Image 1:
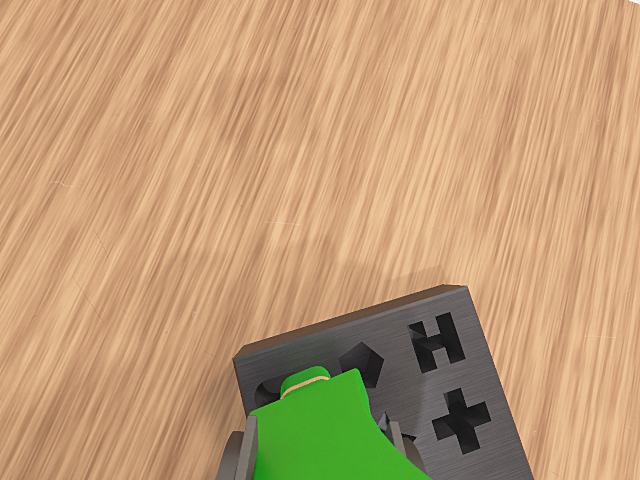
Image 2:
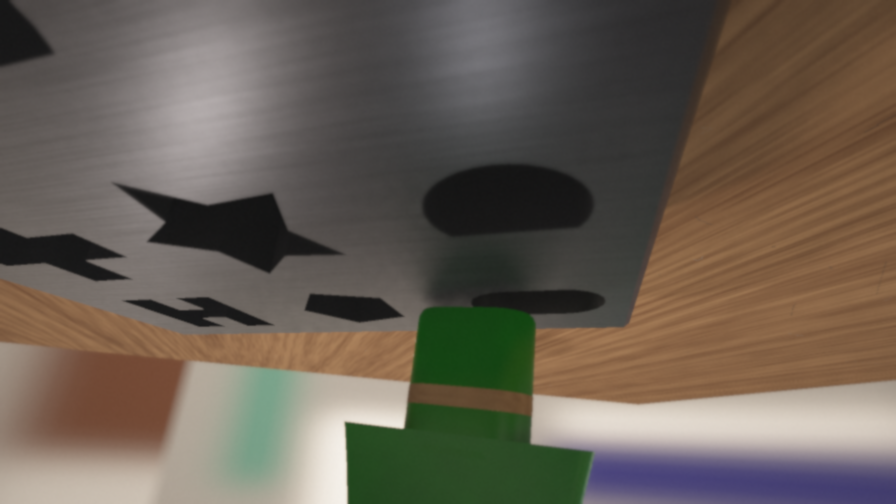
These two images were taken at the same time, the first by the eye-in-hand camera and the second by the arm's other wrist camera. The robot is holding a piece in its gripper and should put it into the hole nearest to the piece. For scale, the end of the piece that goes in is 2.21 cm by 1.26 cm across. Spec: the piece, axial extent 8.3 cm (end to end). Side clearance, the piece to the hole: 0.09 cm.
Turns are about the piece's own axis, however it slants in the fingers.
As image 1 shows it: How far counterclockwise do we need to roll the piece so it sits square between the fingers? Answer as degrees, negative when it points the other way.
-22.8
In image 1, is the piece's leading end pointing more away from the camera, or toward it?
away
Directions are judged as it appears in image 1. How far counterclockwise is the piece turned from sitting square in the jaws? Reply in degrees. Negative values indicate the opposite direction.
22.8
